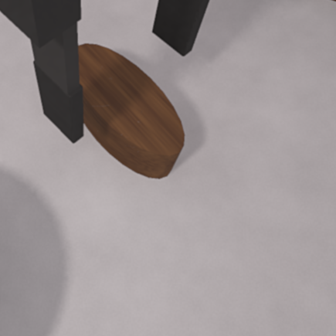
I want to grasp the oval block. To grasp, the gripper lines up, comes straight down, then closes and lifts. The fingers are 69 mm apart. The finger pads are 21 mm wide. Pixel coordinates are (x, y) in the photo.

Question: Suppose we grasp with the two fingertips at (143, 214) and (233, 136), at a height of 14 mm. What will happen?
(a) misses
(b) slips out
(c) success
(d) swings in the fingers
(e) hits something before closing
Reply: b
